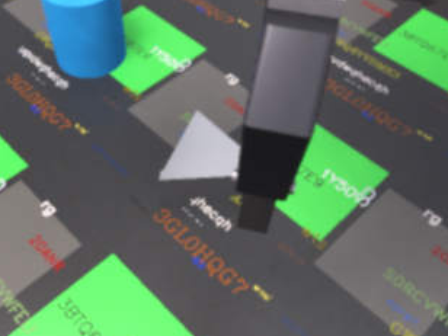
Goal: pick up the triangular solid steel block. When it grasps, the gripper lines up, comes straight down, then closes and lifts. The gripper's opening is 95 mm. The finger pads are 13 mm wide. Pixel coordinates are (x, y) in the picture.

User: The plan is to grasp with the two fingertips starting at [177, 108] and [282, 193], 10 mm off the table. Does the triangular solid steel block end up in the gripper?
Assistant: Yes.
